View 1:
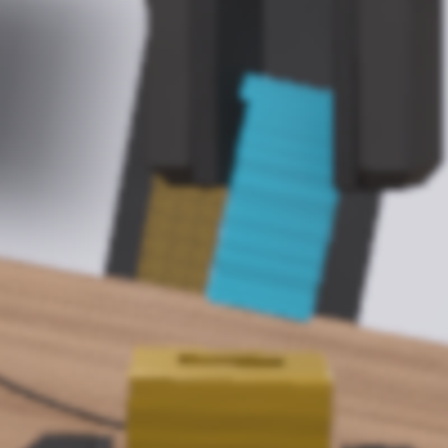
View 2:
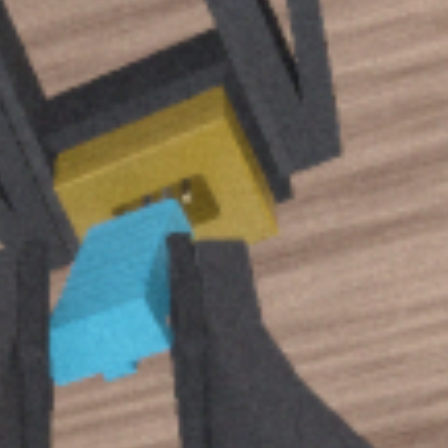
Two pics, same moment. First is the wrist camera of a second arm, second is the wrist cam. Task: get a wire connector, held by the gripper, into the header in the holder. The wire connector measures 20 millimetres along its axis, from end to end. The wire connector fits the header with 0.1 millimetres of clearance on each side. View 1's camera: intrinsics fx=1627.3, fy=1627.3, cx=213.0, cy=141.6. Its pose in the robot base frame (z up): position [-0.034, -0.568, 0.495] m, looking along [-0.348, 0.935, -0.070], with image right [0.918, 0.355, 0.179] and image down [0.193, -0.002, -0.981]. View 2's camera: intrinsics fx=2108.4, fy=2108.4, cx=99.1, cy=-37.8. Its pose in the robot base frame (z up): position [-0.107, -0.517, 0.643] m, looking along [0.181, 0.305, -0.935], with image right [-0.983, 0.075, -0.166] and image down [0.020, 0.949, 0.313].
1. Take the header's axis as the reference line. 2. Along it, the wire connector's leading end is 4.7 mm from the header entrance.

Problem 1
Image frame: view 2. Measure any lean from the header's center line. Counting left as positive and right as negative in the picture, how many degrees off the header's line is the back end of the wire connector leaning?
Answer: 10°

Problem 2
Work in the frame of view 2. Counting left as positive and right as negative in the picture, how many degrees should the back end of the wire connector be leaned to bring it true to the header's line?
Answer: -10°

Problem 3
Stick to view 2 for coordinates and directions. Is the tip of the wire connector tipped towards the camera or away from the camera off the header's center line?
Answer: towards

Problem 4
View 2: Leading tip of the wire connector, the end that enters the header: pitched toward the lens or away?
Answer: Toward the lens

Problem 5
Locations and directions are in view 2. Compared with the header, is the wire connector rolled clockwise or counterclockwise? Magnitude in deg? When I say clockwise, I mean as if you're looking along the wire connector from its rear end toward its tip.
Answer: counterclockwise, 1°

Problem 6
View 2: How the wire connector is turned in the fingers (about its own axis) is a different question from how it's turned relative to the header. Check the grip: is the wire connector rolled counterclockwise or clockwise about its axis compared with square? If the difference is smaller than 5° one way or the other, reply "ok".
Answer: counterclockwise
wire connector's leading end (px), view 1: (256,310)
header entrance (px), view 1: (230,361)
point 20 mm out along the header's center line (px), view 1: (239,131)
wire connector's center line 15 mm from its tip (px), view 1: (295,140)
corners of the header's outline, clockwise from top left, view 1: (178,354), (283,358), (285,368), (176,364)
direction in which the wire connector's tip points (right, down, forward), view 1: [-0.22, 0.98, 0.05]
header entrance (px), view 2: (166,212)
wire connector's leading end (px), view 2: (141,232)
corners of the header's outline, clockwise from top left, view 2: (110,209), (202,171), (223,215), (131,253)
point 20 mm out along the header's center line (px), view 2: (168,307)
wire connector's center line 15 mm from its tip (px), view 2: (110,314)
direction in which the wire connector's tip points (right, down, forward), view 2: [0.19, -0.34, 0.92]
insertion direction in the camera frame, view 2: [0.03, -0.28, 0.96]
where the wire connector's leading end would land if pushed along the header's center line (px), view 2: (141,211)
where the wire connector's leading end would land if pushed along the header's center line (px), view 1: (254,364)
